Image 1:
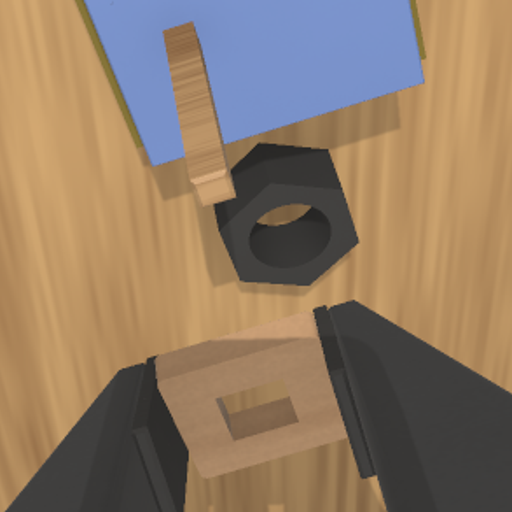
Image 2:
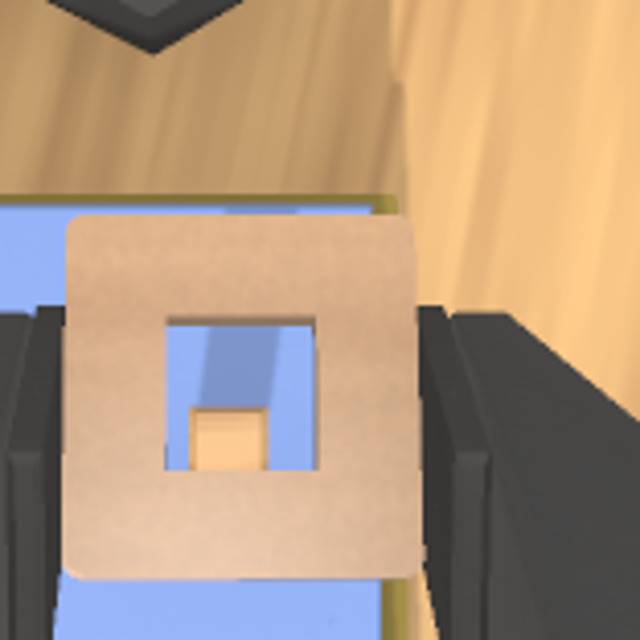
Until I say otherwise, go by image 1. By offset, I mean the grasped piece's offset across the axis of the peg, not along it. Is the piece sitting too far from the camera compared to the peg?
No
